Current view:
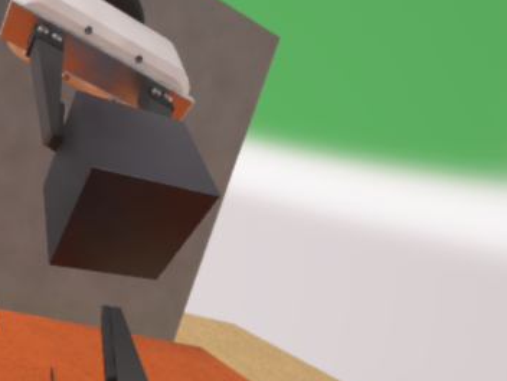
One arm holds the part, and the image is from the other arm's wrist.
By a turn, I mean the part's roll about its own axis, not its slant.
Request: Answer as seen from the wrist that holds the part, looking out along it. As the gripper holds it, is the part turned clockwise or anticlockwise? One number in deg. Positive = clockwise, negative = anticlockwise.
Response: 8
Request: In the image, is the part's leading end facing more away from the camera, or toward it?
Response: Toward
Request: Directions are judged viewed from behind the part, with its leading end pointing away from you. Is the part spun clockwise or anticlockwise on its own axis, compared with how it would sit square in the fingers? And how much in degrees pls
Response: 8 deg clockwise
